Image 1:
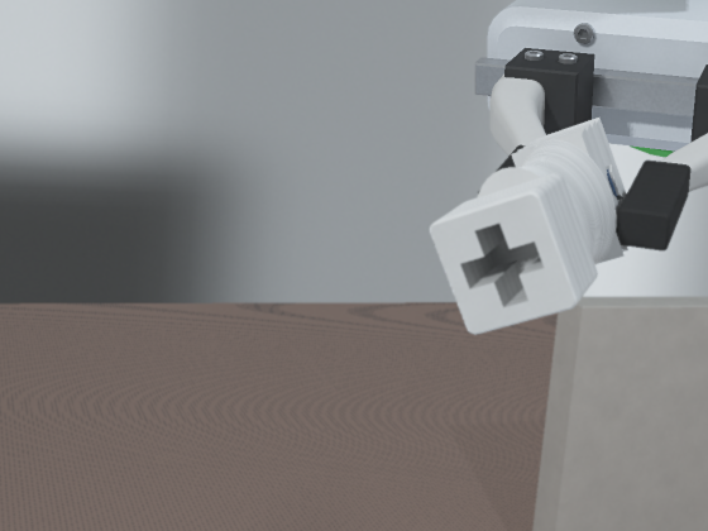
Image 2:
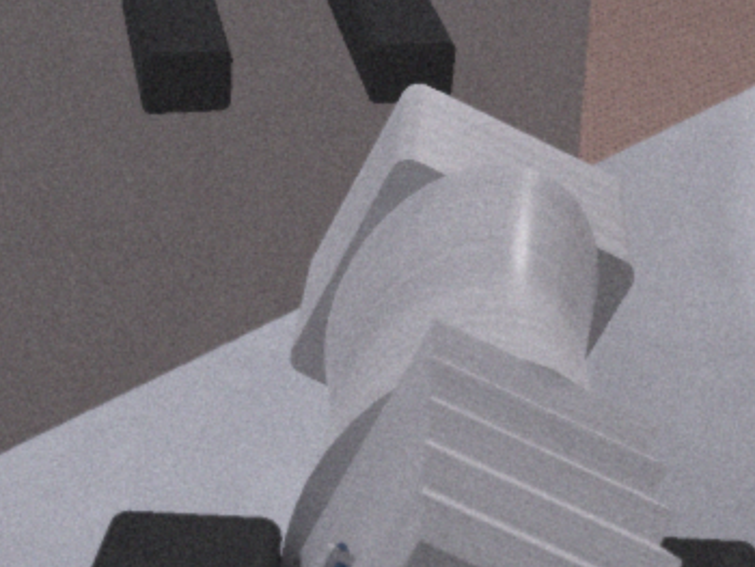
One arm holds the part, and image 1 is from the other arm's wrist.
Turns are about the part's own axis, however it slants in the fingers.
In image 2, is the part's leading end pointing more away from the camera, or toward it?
Away

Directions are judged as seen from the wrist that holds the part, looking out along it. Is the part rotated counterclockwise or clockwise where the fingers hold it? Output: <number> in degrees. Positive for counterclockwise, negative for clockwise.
-25
